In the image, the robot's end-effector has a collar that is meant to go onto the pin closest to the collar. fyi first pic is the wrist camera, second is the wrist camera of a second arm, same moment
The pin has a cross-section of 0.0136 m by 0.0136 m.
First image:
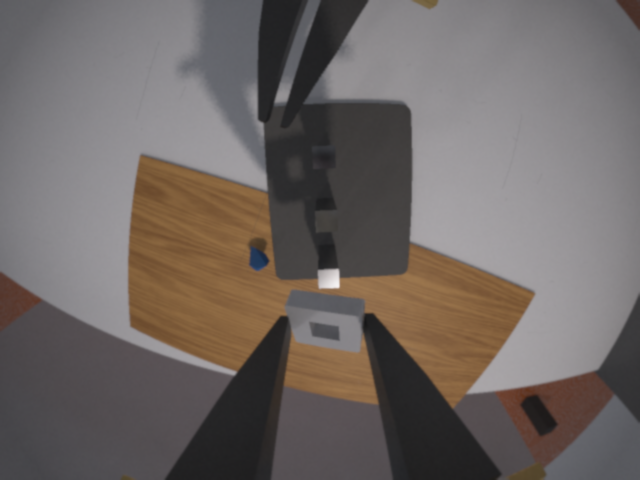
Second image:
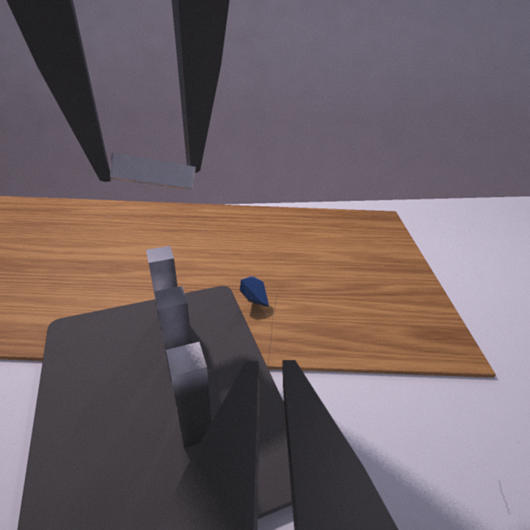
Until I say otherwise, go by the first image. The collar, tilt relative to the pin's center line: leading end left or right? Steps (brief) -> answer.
Leading end at x=329, y=315
10 mm back along its center line: x=324, y=331
If it were straight, that would be at x=329, y=326
The difference has a component of 5.2 px left
At about 2.0 px/mm, that's 5.2 / 2.0 = 2.6 mm
Its rear end leans asin(2.6 / 10) = 15° that way, so its leading end points right
So: Right
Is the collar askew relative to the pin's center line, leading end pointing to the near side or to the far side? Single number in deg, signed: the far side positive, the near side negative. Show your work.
Leading end at x=329, y=315
10 mm back along its center line: x=324, y=331
If it were straight, that would be at x=329, y=326
The difference has a component of 5.9 px to the far side
At about 1.58 px/mm, that's 5.9 / 1.58 = 3.7 mm
Its rear end leans asin(3.7 / 10) = 22° that way, so its leading end points to the near side
So: -22
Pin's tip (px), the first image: x=328, y=278
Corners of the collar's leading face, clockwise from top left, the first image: x=290, y=288, x=365, y=298, x=362, y=336, x=301, y=327
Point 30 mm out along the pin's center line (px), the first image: x=329, y=302
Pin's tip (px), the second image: x=159, y=253
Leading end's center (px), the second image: x=150, y=183
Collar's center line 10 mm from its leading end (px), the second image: x=151, y=163
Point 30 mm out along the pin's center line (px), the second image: x=152, y=205
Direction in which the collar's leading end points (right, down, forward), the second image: [-0.13, 0.98, 0.14]
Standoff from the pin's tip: 40.9 mm
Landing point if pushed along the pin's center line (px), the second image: x=160, y=252
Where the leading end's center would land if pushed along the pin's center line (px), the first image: x=327, y=281
